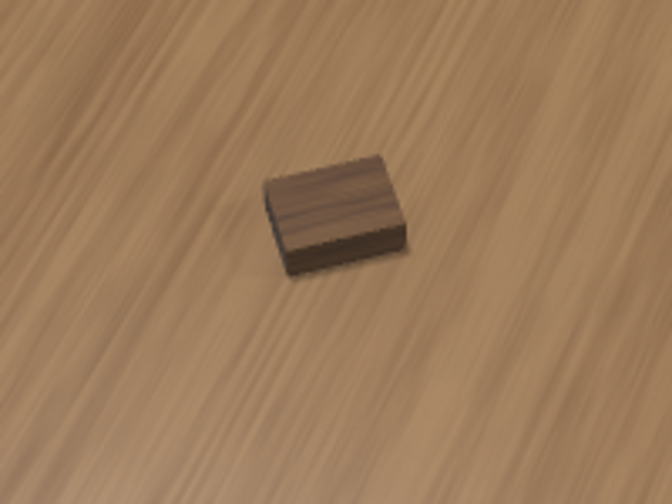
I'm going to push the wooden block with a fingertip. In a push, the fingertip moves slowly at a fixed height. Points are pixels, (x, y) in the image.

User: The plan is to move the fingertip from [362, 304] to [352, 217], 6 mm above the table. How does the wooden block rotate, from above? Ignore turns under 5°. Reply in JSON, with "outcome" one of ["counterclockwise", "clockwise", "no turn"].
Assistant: {"outcome": "counterclockwise"}
